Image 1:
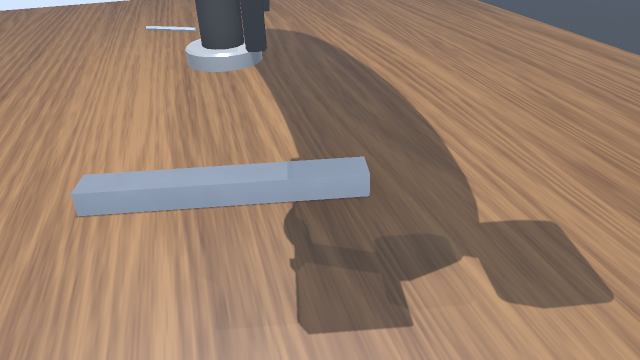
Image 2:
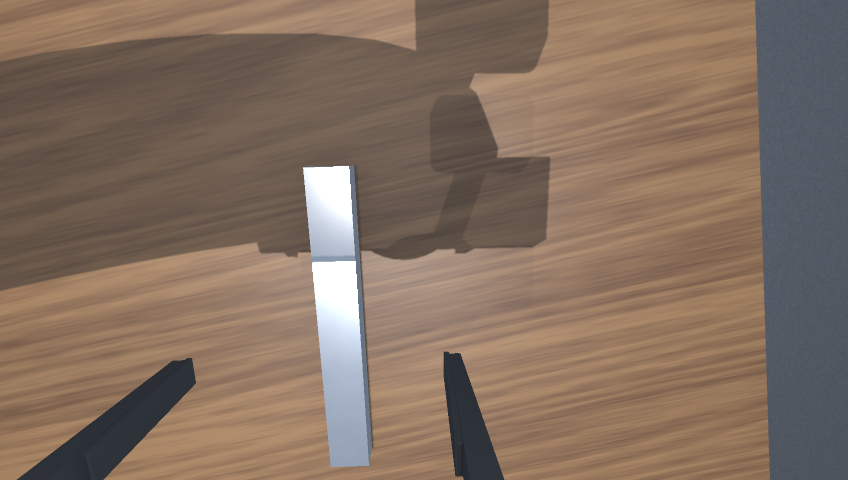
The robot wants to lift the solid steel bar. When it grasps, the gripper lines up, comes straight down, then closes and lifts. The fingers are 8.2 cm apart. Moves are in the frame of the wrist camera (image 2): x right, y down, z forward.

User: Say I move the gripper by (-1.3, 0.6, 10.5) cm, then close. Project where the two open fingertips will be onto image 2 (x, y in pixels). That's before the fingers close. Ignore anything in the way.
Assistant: (275, 321) and (412, 317)

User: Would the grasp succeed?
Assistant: Yes
